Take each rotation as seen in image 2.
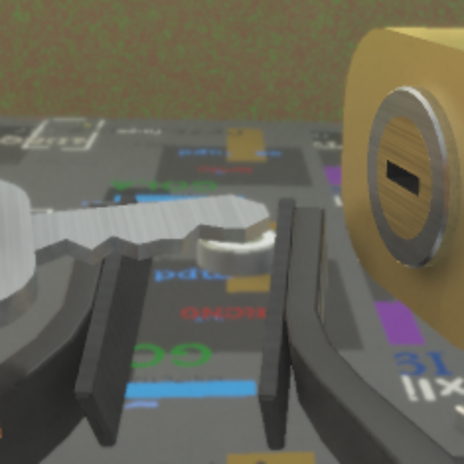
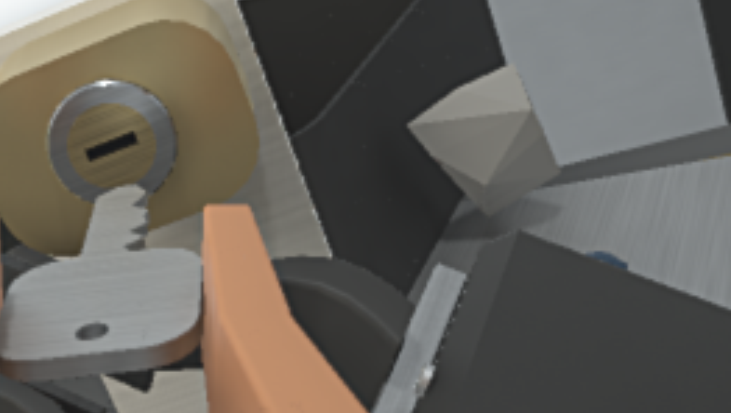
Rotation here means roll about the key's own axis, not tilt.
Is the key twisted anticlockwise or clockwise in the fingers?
anticlockwise
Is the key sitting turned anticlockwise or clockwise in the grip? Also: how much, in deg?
anticlockwise, 11°
